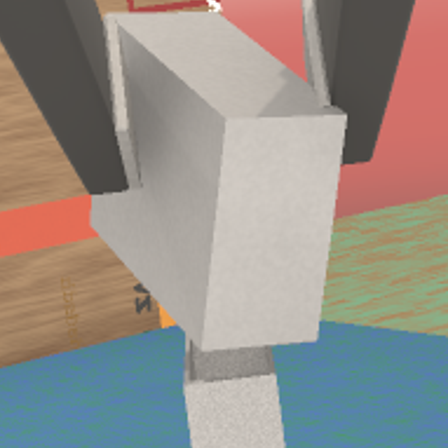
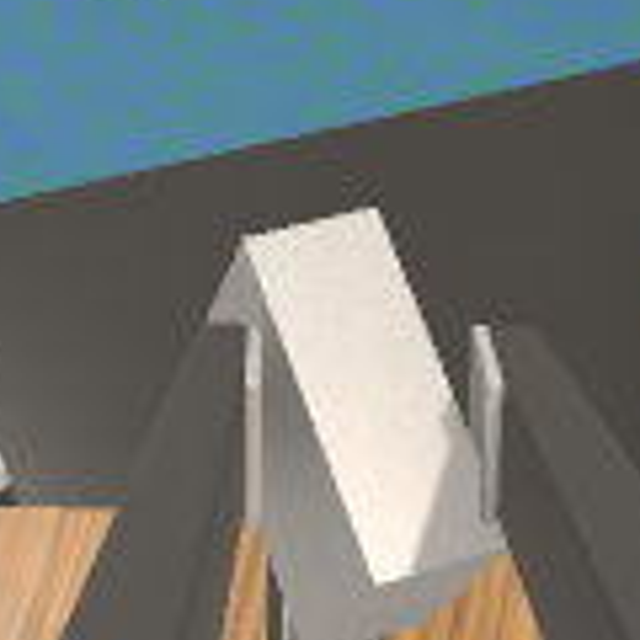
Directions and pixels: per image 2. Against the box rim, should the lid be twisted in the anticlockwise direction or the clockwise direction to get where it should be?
clockwise
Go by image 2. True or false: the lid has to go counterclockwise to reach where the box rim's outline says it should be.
False.
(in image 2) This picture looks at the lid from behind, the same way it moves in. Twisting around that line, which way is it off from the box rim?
Counterclockwise.
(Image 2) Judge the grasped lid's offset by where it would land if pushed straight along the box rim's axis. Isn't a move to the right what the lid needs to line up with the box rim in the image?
Yes
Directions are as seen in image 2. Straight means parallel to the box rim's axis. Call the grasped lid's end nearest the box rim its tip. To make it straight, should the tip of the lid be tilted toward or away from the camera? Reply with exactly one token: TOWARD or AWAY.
TOWARD
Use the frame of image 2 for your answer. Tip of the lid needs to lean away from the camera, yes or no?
No
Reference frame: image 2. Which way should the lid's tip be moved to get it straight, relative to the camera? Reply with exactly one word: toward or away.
toward
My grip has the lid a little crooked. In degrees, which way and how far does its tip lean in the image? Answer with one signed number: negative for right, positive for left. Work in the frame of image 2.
13°
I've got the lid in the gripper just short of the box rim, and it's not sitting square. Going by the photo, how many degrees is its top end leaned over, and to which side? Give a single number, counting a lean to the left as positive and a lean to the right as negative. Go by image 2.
-13°
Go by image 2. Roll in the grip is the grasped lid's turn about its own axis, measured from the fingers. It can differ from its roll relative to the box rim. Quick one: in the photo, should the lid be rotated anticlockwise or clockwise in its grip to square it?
It should be rotated clockwise in its grip.
